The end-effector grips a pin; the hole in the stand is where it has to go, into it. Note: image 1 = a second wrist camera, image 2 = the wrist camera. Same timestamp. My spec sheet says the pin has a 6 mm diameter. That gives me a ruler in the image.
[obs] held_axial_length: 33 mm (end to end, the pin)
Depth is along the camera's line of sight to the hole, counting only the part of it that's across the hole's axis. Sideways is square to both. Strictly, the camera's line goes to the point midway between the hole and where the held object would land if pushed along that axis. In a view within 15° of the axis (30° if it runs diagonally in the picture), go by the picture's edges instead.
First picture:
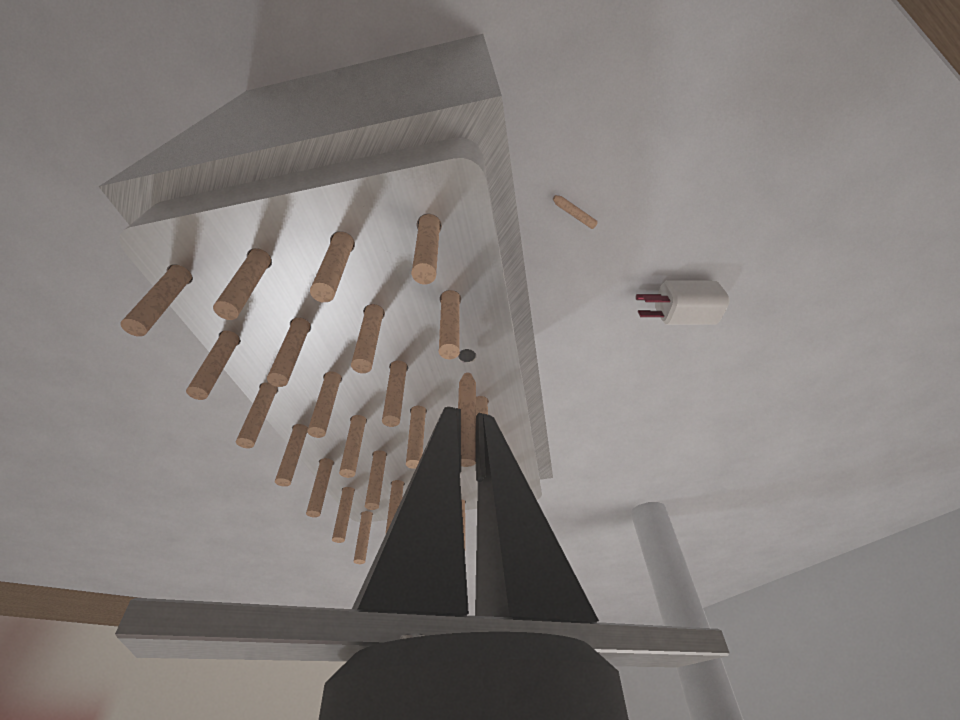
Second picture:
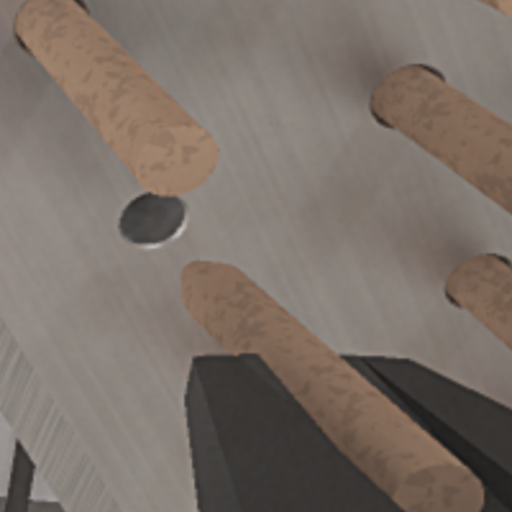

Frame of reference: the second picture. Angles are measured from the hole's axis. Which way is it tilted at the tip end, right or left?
left

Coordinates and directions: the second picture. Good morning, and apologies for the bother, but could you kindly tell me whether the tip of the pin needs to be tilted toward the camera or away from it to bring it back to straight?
Toward

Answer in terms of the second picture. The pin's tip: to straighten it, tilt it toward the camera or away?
Toward, by 8.2°.

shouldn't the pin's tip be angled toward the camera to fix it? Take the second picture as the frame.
yes
